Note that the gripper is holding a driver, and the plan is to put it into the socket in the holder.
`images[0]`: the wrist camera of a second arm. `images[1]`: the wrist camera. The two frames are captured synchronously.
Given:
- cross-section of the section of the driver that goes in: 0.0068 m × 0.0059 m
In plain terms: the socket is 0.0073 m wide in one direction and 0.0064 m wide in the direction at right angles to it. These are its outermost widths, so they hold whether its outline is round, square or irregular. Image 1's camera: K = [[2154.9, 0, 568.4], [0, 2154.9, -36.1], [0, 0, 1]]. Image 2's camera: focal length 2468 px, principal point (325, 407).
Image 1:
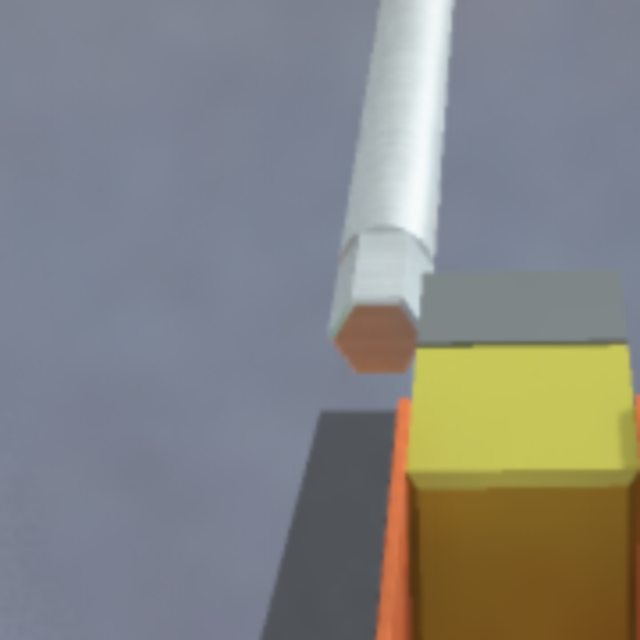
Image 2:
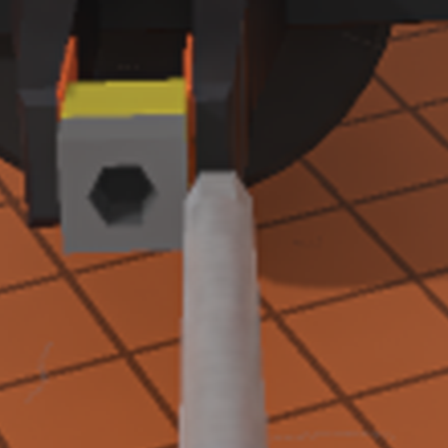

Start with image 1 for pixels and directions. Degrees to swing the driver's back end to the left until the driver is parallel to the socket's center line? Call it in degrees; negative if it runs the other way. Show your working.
Tip at (377, 338)
50 mm back along its center line: (410, 56)
If it were straight, that would be at (410, 56)
The difference has a component of 0.0 px to the left
At about 11.25 px/mm, that's 0.0 / 11.25 = 0.0 mm
Its back end leans asin(0.0 / 50) = 0° that way
=> 0
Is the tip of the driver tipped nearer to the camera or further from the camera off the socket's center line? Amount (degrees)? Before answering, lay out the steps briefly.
Tip at (377, 338)
50 mm back along its center line: (410, 56)
If it were straight, that would be at (410, 56)
The difference has a component of 0.0 px further from the camera
At about 10.4 px/mm, that's 0.0 / 10.4 = 0.0 mm
Its back end leans asin(0.0 / 50) = 0° that way
=> 0°
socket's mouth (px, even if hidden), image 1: (522, 351)
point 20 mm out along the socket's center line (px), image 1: (520, 216)
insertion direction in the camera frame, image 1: [0.02, 0.34, -0.94]
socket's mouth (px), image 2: (123, 195)
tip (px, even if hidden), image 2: (218, 199)
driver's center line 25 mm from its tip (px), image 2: (220, 279)
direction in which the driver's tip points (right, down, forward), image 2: [-0.05, -0.37, 0.93]
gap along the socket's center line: 2.1 mm
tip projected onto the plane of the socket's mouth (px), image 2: (218, 193)
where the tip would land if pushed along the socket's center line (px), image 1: (376, 354)
